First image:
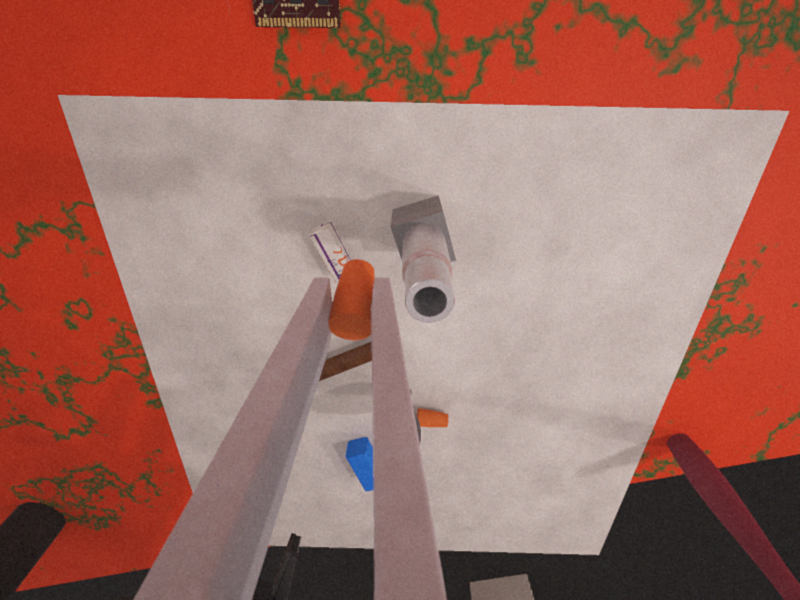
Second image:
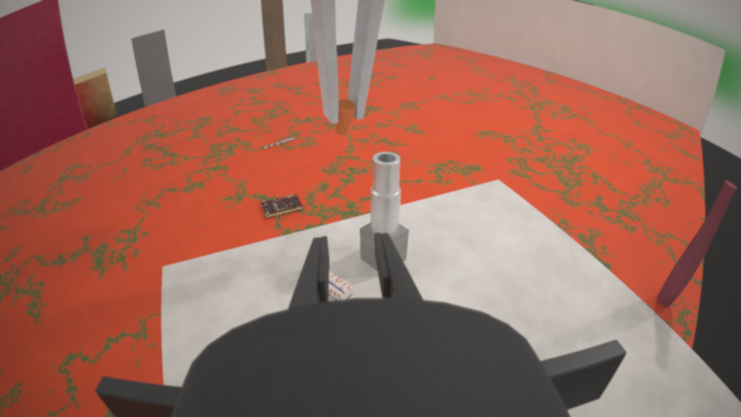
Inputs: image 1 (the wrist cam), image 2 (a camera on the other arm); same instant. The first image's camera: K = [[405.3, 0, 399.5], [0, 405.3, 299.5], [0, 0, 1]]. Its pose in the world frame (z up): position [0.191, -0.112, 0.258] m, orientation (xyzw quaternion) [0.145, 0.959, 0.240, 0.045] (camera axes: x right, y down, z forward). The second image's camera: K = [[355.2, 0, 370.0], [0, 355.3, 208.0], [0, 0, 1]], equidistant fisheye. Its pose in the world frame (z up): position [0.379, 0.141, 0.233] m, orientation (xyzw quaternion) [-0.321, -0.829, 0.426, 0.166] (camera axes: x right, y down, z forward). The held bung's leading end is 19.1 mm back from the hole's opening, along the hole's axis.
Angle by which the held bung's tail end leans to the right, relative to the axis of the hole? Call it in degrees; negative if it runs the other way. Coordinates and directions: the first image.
0
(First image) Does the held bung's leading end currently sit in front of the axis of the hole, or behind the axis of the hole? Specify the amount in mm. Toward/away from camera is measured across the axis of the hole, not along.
In front, 21.6 mm
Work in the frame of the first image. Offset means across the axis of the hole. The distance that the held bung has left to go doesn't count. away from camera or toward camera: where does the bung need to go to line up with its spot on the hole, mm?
away from camera, 21.6 mm
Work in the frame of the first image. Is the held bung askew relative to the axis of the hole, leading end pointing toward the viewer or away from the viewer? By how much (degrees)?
Toward, 22°
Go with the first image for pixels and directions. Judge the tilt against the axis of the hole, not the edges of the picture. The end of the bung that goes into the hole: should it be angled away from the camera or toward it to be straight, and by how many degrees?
Away from the camera, 22°
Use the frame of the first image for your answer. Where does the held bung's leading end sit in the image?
[358, 270]
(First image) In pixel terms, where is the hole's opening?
[429, 302]
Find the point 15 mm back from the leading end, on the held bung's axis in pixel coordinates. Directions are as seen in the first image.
[354, 302]
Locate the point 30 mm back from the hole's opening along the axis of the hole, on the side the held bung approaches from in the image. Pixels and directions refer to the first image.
[434, 341]
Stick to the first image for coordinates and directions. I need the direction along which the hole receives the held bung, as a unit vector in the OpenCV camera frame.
[0.02, -0.47, 0.88]
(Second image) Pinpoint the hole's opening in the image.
[386, 157]
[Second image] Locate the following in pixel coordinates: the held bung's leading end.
[342, 130]
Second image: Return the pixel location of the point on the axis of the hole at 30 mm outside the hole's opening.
[387, 121]
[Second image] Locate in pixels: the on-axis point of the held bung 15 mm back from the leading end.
[343, 115]
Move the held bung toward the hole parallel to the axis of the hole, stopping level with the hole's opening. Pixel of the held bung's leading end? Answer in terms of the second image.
[342, 152]
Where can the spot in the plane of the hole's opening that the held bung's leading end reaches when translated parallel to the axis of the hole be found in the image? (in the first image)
[363, 251]
